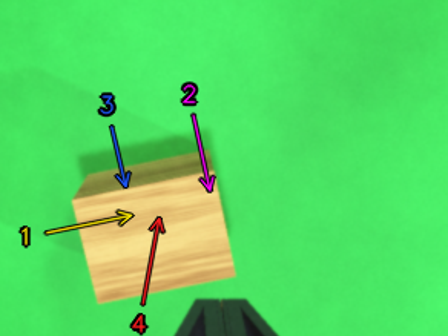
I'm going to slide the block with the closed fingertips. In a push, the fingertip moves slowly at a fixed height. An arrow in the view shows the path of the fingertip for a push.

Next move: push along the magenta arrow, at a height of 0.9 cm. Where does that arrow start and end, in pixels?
From [193, 115] to [209, 190]

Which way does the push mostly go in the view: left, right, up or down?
down

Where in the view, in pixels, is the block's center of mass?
[156, 222]

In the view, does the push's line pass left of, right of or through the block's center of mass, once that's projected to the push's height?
Right of it

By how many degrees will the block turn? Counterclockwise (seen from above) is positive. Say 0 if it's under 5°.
-25
